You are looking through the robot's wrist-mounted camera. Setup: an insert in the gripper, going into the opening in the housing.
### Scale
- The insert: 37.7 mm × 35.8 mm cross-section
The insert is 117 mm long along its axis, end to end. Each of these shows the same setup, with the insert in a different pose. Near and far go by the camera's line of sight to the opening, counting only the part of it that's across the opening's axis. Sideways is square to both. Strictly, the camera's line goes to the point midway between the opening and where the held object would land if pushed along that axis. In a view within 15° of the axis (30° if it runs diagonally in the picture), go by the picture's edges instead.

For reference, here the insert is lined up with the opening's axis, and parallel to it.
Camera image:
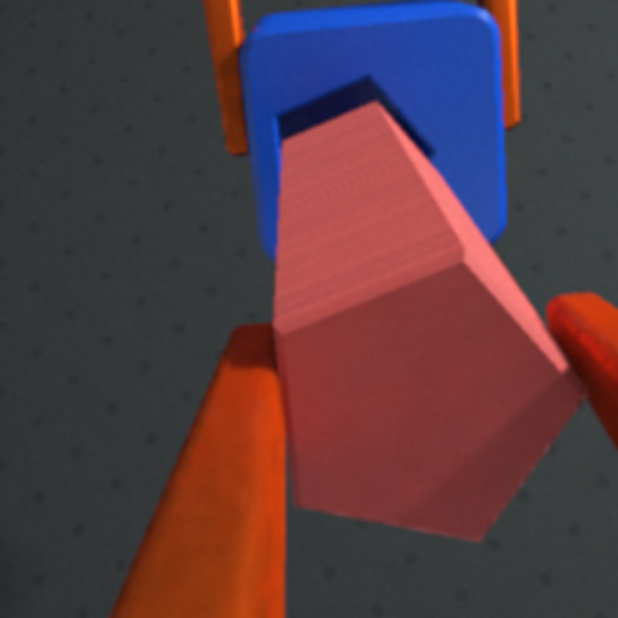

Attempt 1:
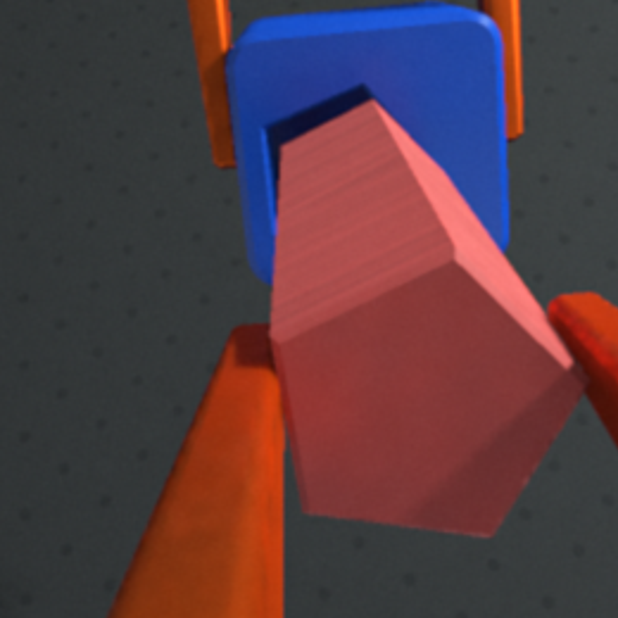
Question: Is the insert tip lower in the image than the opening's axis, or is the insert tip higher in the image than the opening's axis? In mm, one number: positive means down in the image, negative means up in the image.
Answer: -0.5
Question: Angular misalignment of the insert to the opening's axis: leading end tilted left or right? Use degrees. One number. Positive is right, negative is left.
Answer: 0
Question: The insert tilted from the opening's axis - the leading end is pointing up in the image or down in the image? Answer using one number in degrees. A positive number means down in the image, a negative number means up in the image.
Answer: 0
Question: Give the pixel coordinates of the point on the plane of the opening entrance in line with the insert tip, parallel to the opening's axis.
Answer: (354, 172)

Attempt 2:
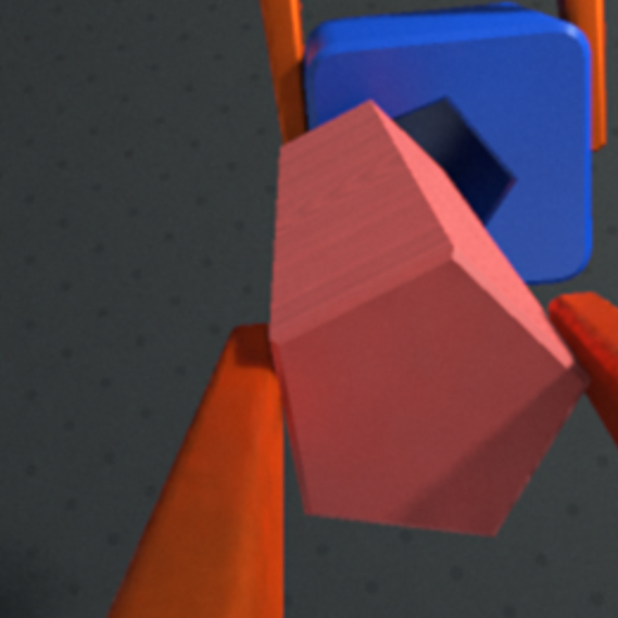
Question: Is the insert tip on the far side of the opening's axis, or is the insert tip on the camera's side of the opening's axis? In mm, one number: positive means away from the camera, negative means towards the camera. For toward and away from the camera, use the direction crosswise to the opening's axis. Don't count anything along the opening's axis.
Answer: -7.7
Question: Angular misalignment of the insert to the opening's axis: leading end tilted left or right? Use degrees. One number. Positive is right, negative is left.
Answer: -1
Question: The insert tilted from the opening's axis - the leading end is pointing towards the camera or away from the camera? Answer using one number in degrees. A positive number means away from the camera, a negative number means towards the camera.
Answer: 2
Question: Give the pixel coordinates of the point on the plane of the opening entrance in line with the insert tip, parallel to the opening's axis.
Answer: (355, 176)

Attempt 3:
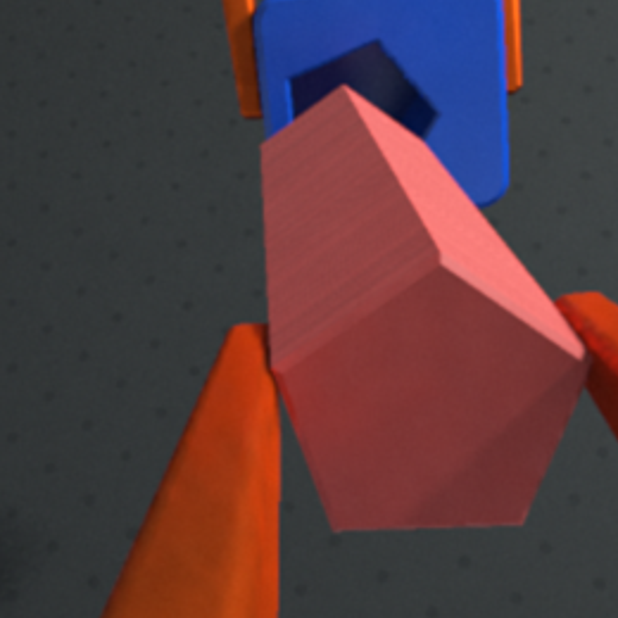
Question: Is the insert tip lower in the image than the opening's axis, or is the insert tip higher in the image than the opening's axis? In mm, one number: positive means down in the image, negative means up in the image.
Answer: 4.6
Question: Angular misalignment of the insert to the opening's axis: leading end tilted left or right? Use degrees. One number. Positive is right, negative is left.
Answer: -2
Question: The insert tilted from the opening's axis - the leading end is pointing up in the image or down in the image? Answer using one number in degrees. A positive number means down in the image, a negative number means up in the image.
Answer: -2
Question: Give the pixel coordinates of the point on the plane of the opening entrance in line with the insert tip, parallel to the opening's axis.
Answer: (334, 138)

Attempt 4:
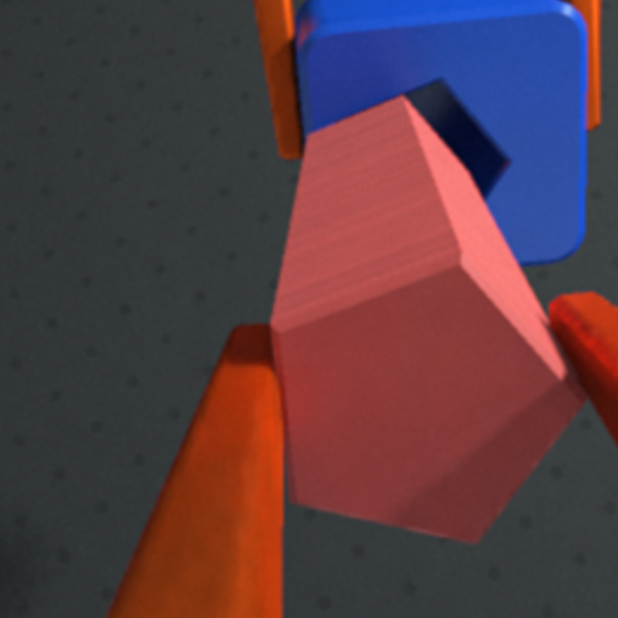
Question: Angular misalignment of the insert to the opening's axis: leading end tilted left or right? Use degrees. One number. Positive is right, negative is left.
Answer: 2
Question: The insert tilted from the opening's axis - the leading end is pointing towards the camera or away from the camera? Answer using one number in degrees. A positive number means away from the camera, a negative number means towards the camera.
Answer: 5
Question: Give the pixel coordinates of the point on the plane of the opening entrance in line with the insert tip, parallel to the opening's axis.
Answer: (379, 171)

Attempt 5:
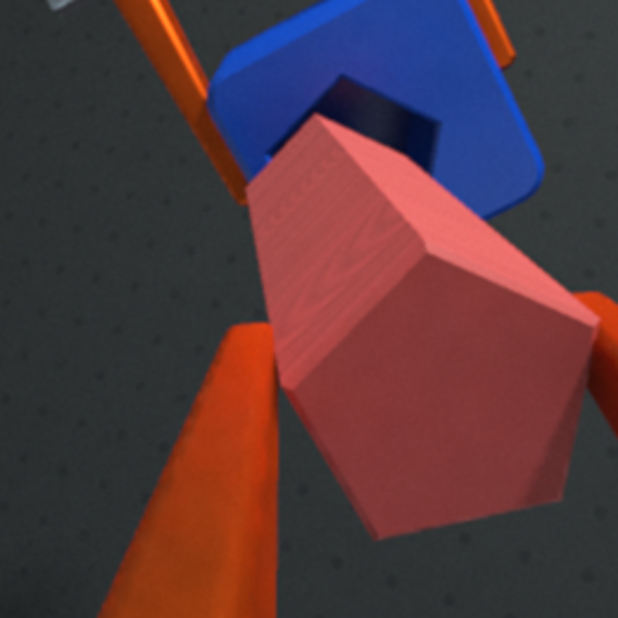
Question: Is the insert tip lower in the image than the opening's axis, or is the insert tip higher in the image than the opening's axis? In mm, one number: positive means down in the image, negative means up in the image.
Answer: 4.9
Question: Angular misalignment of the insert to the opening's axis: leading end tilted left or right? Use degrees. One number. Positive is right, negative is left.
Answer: -4
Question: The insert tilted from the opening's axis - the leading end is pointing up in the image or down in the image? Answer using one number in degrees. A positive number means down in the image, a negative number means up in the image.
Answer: 2
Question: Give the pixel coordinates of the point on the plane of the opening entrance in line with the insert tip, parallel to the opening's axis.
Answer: (327, 186)

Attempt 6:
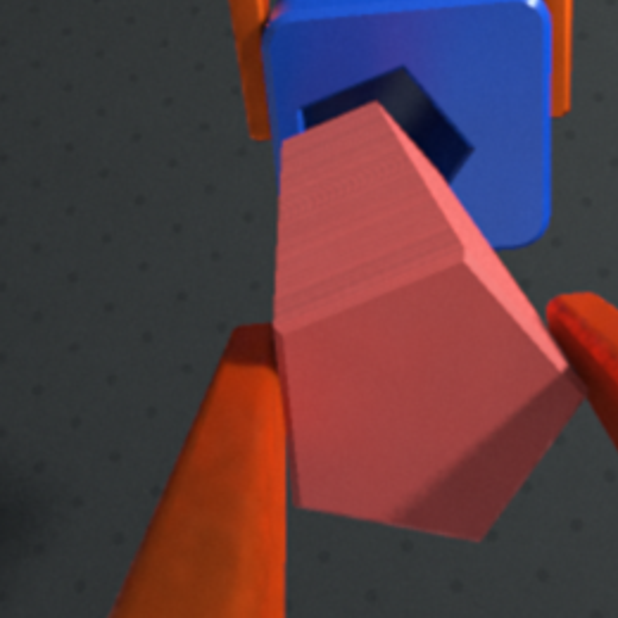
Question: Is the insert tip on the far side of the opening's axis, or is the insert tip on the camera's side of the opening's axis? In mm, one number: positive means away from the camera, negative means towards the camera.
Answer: 3.1
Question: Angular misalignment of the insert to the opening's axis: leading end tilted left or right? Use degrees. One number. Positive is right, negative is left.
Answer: -4
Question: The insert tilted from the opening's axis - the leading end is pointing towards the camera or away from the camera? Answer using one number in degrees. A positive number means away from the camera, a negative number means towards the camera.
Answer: 8
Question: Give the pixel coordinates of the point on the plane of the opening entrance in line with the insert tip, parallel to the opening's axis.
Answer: (355, 169)
